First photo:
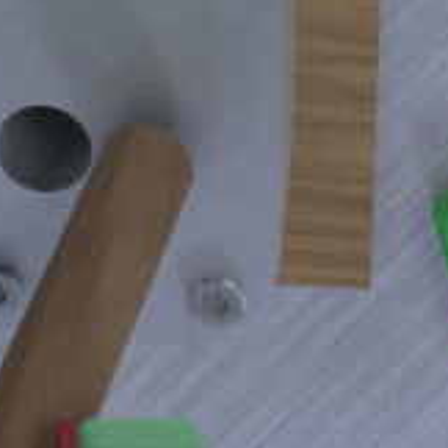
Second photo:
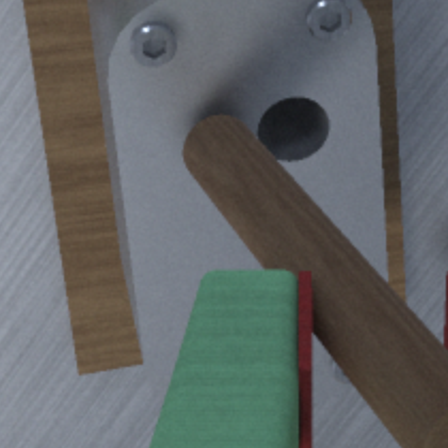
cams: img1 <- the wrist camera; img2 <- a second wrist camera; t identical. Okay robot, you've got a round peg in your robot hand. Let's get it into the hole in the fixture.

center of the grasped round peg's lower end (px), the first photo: [146, 166]
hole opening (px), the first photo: [43, 149]
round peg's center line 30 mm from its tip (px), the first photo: [52, 383]
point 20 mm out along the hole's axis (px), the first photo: [9, 262]
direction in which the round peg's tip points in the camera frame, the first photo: [0.33, -0.55, 0.76]
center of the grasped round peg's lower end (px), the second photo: [218, 149]
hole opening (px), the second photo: [293, 129]
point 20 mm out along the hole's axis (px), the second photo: [330, 218]
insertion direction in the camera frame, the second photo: [-0.20, -0.45, 0.87]
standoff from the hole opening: 2 mm
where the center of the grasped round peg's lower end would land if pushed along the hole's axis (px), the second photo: [215, 140]
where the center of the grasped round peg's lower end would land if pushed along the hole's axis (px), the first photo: [148, 155]
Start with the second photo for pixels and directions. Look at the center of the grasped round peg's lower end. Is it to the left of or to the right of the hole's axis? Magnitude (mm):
left, 9 mm
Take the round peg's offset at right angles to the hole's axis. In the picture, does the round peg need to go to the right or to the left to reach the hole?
It needs to go to the right.
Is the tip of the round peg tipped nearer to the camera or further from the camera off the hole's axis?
further
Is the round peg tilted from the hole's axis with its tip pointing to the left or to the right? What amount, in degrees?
left, 10°
